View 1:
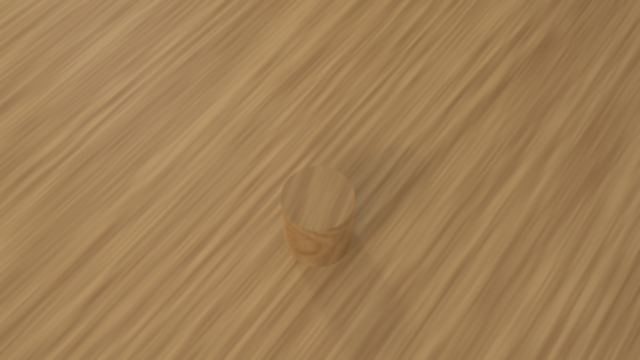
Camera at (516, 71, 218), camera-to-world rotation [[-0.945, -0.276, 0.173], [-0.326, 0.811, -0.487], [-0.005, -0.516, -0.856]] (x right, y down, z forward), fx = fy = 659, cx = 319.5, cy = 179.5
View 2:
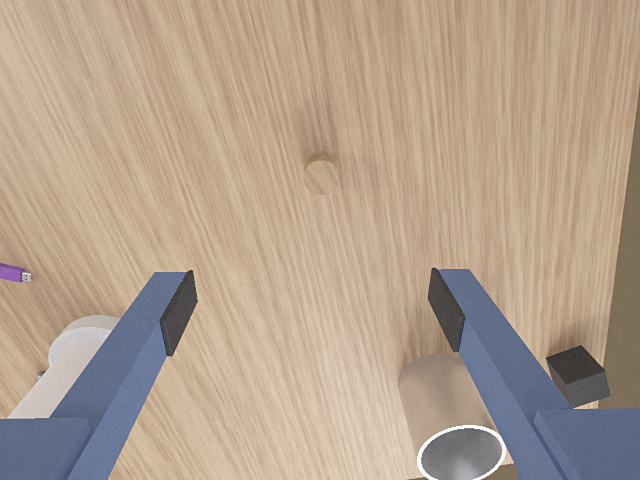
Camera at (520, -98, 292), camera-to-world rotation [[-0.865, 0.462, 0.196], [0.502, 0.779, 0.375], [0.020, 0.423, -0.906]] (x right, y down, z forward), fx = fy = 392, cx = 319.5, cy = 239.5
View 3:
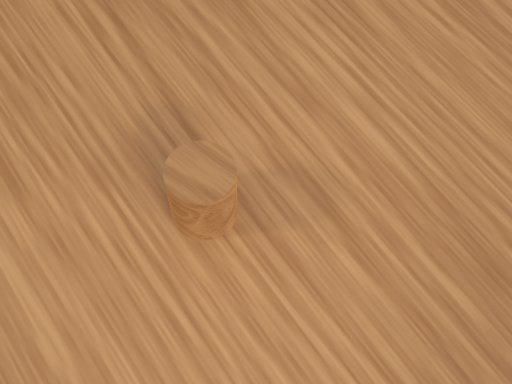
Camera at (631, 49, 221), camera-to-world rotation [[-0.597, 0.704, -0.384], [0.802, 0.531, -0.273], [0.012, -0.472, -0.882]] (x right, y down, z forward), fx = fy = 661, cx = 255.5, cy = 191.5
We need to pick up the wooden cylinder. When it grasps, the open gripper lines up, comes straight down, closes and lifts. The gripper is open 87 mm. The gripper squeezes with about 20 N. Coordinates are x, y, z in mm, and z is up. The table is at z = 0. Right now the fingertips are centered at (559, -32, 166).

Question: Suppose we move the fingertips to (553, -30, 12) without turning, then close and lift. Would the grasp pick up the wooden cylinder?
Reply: Yes

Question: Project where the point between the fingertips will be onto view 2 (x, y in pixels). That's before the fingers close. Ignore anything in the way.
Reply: (320, 171)
